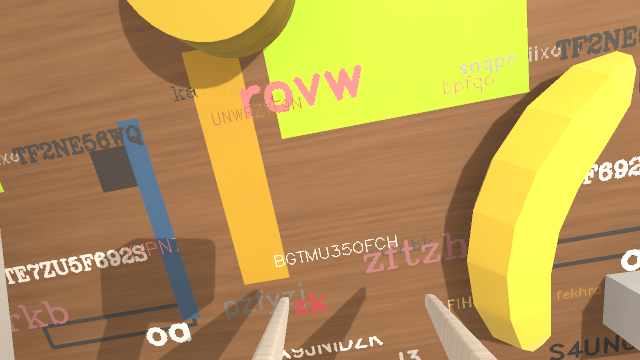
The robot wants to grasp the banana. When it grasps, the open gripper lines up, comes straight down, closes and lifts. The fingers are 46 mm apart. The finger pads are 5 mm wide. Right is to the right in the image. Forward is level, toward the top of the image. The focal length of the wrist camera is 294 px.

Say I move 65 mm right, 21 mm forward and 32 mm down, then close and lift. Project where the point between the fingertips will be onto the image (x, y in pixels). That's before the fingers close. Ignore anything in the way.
[500, 212]

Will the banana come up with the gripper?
Yes.
